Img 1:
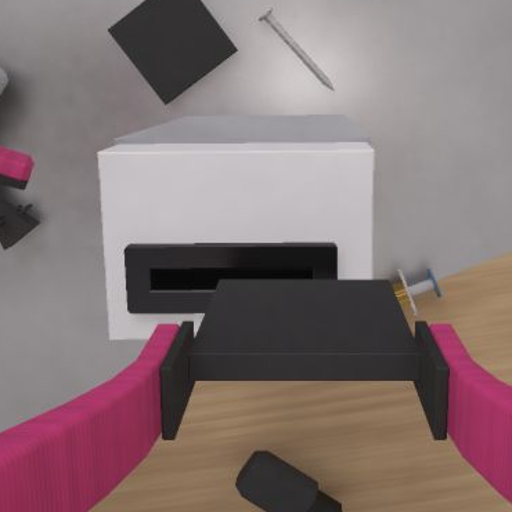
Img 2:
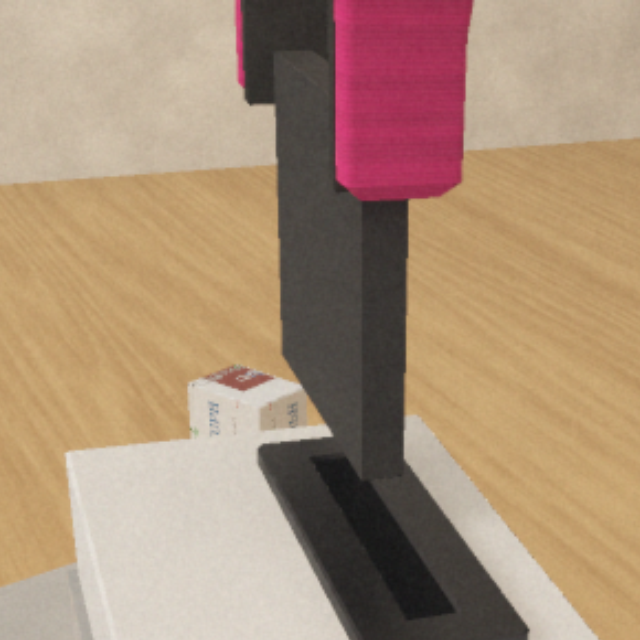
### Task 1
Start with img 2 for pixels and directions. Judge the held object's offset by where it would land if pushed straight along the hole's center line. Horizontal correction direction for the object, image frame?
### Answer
right
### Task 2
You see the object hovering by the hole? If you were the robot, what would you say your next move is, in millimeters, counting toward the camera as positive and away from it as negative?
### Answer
+20.5 mm
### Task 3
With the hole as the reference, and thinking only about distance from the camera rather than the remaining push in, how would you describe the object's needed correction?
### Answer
Closer to the camera
